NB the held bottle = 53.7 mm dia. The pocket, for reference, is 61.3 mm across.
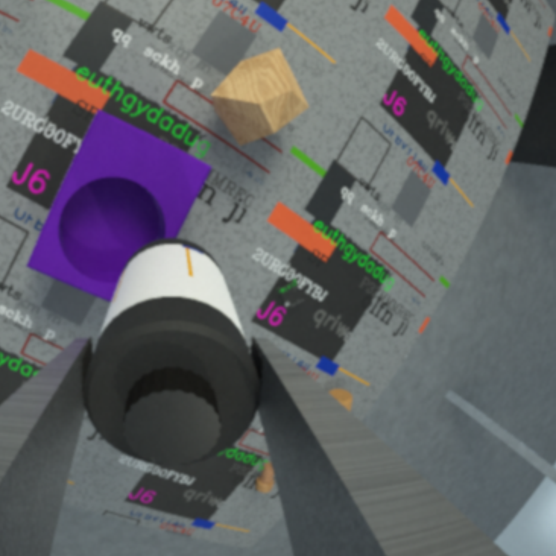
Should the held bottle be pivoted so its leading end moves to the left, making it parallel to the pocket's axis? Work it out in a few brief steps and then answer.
Leading end at (171, 287)
50 mm back along its center line: (171, 328)
If it were straight, that would be at (194, 323)
The difference has a component of 22.1 px to the left
At about 2.38 px/mm, that's 22.1 / 2.38 = 9.3 mm
Its back end leans asin(9.3 / 50) = 11° that way, so its leading end points to the right
Answer: Yes
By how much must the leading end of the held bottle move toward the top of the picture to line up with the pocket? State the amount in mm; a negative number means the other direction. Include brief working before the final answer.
Leading end at (171, 287), pocket at (112, 230)
Gap along the axis ≈ 30.1 mm
Pushed straight in, it lands at (162, 272)
Its miss has a component of 43.5 px toward the bottom of the picture
Scale that way ≈ 1.69 px/mm
Offset = 43.5 / 1.69 = 25.7 mm
Answer: 25.7
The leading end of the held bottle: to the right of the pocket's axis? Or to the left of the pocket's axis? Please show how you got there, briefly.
Leading end at (171, 287), pocket at (112, 230)
Gap along the axis ≈ 30.1 mm
Pushed straight in, it lands at (162, 272)
Its miss has a component of 49.2 px to the right
Scale that way ≈ 1.73 px/mm
Offset = 49.2 / 1.73 = 28.4 mm
Answer: Right
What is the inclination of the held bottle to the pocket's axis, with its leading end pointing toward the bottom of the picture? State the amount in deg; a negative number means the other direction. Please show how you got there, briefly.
Leading end at (171, 287)
50 mm back along its center line: (171, 328)
If it were straight, that would be at (194, 323)
The difference has a component of 3.6 px toward the bottom of the picture
At about 2.23 px/mm, that's 3.6 / 2.23 = 1.6 mm
Its back end leans asin(1.6 / 50) = 2° that way, so its leading end points toward the top of the picture
Answer: -2
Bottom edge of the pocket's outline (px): (114, 282)
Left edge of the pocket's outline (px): (58, 233)
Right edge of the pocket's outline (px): (165, 228)
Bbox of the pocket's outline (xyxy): [58, 176, 165, 282]
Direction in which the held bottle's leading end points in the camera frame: [0.00, -0.32, 0.95]
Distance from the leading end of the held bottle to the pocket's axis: 38.3 mm
